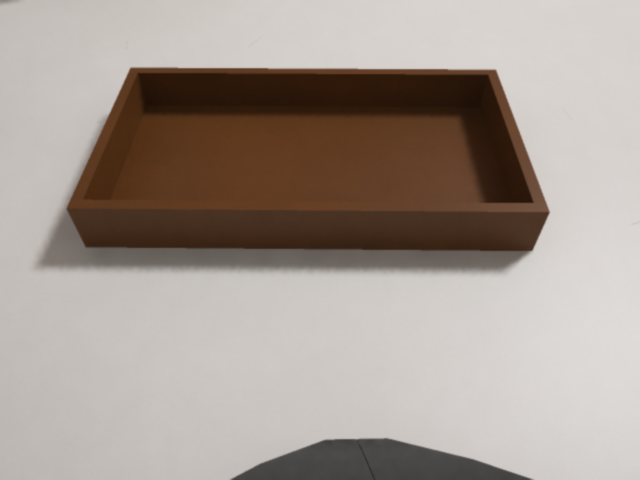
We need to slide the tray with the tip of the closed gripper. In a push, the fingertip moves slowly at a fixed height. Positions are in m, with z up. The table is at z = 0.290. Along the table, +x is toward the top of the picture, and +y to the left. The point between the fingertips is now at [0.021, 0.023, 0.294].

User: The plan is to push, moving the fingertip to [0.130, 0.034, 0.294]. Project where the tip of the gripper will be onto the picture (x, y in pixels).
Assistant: [314, 163]

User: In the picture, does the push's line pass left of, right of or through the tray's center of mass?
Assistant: Through it

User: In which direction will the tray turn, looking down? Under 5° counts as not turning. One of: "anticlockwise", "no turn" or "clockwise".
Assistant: no turn
